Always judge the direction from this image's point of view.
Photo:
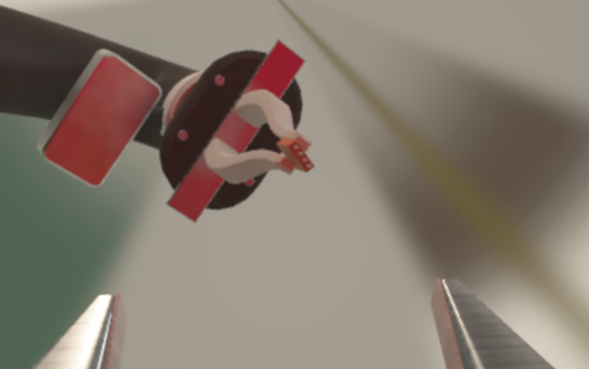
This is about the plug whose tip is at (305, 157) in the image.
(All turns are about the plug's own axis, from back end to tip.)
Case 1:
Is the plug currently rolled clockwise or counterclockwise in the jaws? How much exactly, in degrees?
clockwise, 19°
